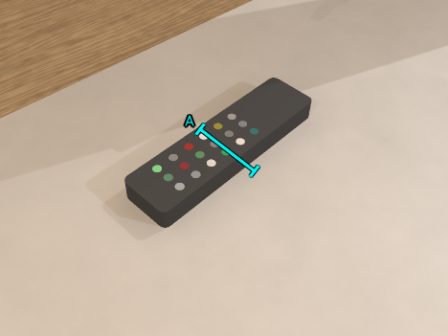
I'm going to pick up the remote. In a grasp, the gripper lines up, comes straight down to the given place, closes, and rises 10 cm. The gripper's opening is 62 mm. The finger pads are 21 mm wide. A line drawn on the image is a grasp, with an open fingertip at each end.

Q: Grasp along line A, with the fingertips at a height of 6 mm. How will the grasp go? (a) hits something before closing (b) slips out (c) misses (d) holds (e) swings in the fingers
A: d
